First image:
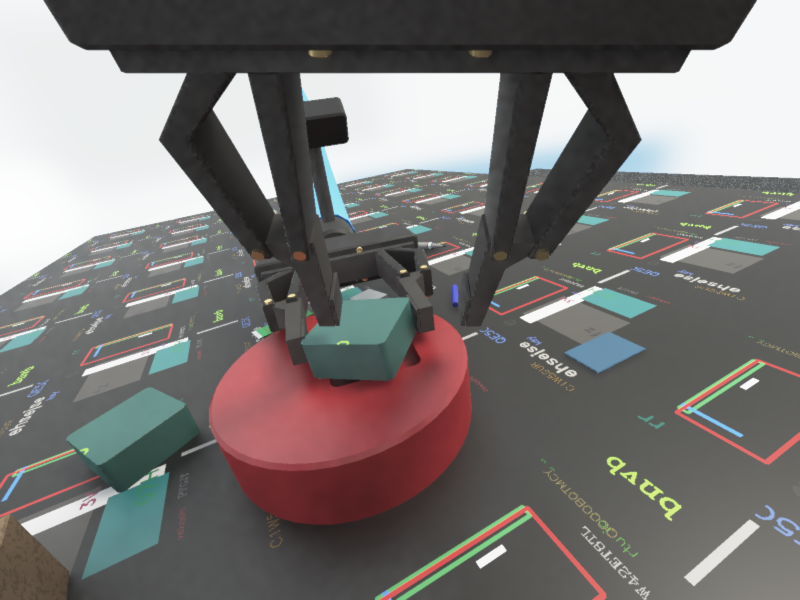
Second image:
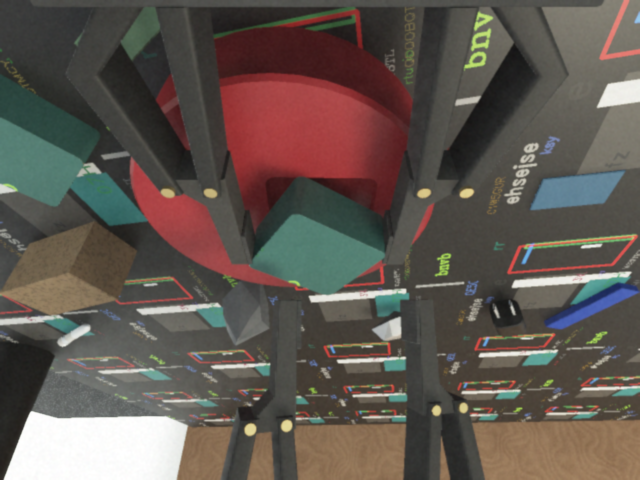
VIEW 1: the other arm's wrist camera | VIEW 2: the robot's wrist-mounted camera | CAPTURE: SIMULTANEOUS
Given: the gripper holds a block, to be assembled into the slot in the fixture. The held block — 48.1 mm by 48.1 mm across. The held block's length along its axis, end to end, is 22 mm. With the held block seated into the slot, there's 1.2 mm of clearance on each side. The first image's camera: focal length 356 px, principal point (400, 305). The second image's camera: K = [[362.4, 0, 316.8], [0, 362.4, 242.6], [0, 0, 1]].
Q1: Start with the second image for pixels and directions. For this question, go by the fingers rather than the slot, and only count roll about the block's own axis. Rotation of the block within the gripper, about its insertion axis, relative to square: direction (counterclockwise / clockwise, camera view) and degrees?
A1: clockwise, 32°
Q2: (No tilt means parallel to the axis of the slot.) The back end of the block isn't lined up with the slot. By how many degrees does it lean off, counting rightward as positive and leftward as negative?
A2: -3°
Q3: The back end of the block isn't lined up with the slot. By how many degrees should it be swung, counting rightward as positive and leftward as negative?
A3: +3°
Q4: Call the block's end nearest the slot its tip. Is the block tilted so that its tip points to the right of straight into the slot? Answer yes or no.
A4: yes
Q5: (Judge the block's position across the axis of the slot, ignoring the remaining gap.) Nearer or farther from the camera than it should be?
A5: farther
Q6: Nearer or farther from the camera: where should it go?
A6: nearer
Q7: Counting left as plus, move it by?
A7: -1.7 mm
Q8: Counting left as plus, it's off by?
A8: 1.7 mm
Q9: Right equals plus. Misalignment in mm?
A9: -1.7 mm
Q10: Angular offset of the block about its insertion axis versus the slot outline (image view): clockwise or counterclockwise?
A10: clockwise
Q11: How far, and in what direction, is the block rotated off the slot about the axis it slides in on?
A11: 32 degrees clockwise
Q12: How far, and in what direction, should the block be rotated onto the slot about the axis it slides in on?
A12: 32 degrees counterclockwise
